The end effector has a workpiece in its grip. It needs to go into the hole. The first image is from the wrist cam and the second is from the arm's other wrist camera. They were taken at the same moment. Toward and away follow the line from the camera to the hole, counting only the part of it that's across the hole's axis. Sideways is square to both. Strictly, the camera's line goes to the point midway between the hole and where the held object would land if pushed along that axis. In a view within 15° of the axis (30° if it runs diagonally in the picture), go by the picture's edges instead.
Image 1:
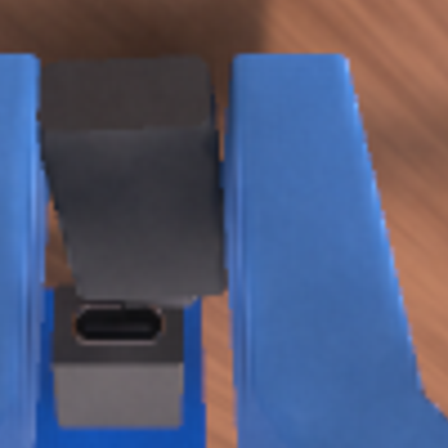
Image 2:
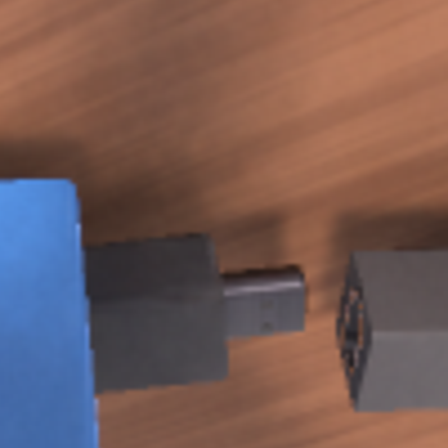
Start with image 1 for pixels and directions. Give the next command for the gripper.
Tilt the workpiece's back end 4° to the right and 3° further from the camera, pivoting on its leading end. Move the workpiece 4.0 mm to the left and 0.9 mm nearer to the camera. Then push it straight in.
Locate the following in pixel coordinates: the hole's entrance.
[118, 324]
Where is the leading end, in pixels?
[157, 294]
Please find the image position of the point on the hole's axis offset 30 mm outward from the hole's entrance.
[114, 171]
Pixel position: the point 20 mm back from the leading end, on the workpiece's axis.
[142, 205]
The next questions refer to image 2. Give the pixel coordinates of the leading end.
[302, 298]
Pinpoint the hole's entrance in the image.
[352, 331]
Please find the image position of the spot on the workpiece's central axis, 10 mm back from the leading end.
[184, 310]
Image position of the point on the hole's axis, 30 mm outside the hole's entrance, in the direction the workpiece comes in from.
[3, 336]
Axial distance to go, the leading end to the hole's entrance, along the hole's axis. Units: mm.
4.4 mm
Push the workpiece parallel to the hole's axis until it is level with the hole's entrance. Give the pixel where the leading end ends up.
[356, 297]
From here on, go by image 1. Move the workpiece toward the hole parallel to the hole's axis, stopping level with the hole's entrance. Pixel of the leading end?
[157, 314]
